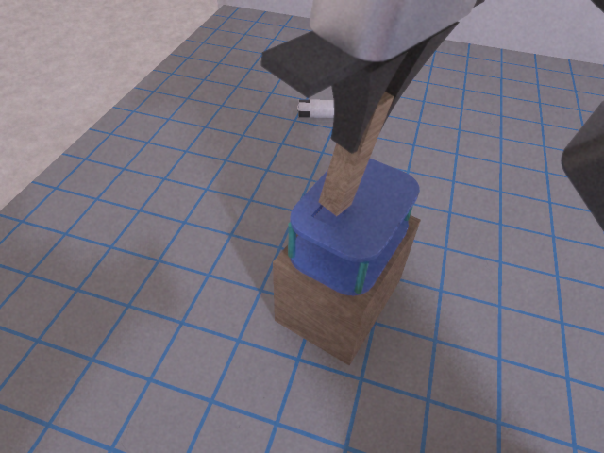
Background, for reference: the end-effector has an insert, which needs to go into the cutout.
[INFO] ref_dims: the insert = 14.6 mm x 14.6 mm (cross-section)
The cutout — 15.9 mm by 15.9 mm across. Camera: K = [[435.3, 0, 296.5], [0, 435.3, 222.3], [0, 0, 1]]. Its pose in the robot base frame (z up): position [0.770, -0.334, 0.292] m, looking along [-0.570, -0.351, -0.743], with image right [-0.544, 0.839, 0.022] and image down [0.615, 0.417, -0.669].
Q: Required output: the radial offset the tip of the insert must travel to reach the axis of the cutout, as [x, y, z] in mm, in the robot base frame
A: [7.0, 0.2, 0.0]

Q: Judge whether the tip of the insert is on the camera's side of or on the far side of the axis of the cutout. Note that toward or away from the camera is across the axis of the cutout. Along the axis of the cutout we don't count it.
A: far side

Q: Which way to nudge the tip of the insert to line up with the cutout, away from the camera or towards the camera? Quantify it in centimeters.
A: towards, 0.64 cm

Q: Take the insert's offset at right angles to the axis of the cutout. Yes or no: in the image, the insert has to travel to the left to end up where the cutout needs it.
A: Yes

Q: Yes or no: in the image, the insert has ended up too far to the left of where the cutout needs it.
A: No

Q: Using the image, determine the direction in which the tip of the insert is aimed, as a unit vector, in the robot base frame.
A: [0.02, -0.15, -0.99]

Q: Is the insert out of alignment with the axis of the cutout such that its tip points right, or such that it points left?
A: left

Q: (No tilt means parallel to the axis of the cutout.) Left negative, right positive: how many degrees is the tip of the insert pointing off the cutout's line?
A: -8°

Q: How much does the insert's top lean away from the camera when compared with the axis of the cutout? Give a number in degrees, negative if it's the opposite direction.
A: -3
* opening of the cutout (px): [328, 213]
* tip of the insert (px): [334, 203]
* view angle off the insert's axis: 43 deg
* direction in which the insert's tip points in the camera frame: [-0.16, 0.61, 0.78]
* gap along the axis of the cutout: 0.25 cm
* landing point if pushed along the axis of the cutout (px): [334, 206]
